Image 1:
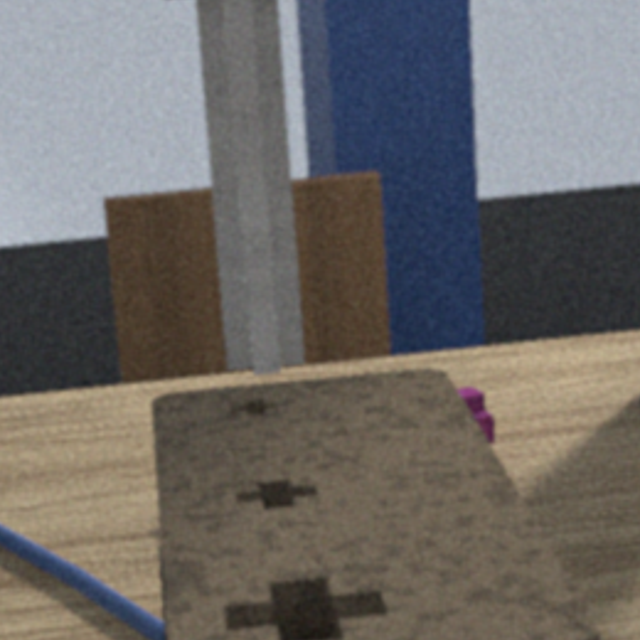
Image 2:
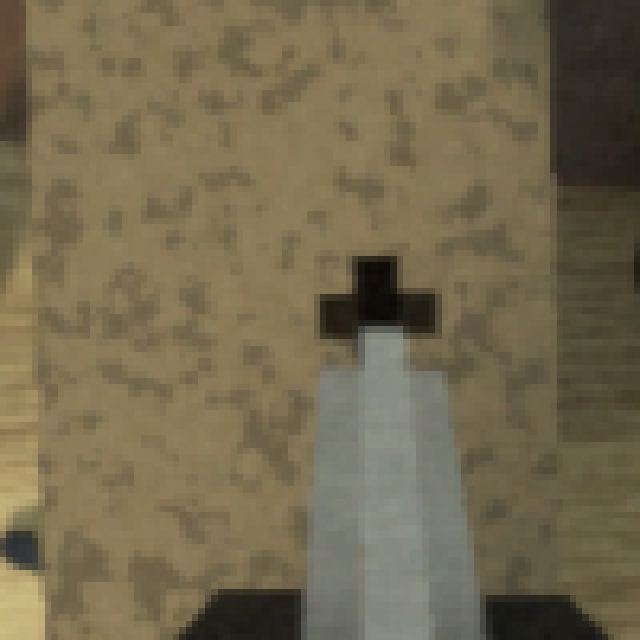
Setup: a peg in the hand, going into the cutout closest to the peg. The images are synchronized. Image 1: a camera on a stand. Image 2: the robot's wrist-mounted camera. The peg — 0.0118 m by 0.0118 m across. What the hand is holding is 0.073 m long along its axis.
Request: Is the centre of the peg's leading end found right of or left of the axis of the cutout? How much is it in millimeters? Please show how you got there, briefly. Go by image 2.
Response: Tip at [381, 390], cutout at [378, 315]
Gap along the axis ≈ 20.7 mm
Pushed straight in, it lands at [378, 331]
Its miss has a component of 0.2 px left
Scale that way ≈ 9.53 px/mm
Offset = 0.2 / 9.53 = 0.0 mm
=> 0.0 mm
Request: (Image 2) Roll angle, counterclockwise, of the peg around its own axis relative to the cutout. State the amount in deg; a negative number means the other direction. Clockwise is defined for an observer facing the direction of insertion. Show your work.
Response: Across its tip, its midline runs from [319, 388] to [443, 391]
Matched to the cutout, that would run from [319, 391] to [443, 389]
So it's rolled about 2° clockwise
=> -2
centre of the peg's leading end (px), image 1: [265, 363]
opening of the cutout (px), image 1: [276, 493]
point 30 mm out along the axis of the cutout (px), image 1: [261, 307]
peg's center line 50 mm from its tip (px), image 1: [239, 32]
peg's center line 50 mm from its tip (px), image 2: [390, 606]
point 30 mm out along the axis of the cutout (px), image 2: [382, 402]
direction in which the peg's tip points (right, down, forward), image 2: [0.02, -0.03, 1.00]
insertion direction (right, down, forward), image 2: [0.02, -0.03, 1.00]
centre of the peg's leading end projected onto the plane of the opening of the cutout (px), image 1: [275, 489]
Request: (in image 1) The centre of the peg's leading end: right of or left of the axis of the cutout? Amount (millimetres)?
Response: 0.0 mm
